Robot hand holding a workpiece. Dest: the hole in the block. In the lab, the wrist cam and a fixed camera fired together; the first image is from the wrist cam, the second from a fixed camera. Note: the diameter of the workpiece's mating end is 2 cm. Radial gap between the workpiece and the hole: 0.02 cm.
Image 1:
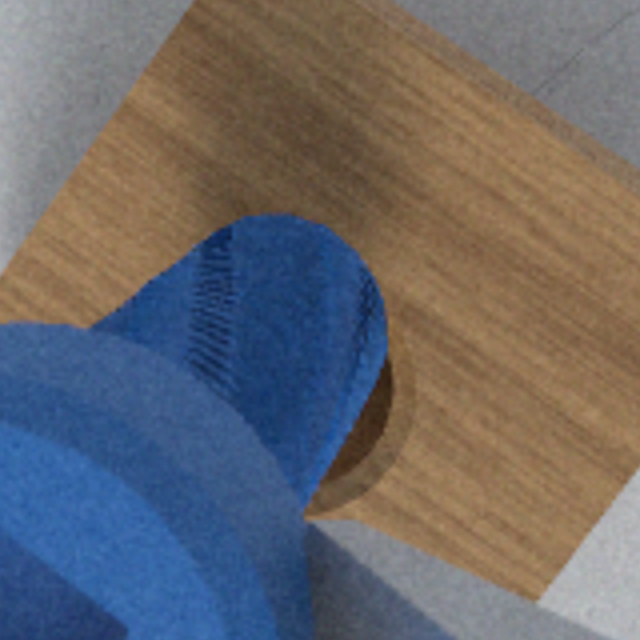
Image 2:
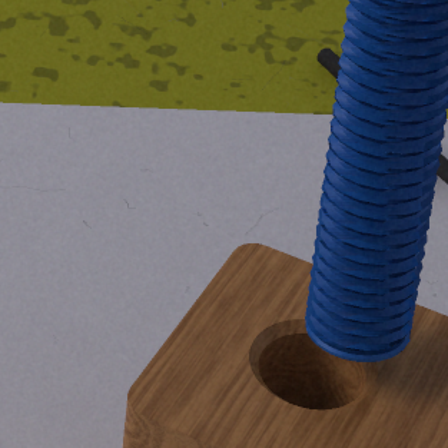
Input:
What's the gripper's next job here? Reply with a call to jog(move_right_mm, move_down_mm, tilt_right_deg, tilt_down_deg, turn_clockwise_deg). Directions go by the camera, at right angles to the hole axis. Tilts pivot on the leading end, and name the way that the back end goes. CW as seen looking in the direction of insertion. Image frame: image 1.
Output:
jog(0.0, 7.2, 6, 0, 0)
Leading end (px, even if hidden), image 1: [277, 322]
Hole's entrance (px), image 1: [279, 386]
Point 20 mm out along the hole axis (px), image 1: [273, 430]
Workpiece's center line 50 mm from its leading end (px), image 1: [180, 437]
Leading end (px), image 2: [356, 332]
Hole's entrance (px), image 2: [313, 363]
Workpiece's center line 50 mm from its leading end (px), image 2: [390, 102]
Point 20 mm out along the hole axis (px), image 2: [328, 285]
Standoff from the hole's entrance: 7.9 mm
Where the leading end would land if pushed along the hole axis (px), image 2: [350, 362]
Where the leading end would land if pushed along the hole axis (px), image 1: [280, 308]
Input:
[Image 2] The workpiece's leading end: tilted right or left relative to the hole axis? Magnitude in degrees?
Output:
Right, 2°
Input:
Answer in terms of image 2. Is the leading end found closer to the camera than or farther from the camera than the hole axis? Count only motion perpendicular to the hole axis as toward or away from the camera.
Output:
Farther
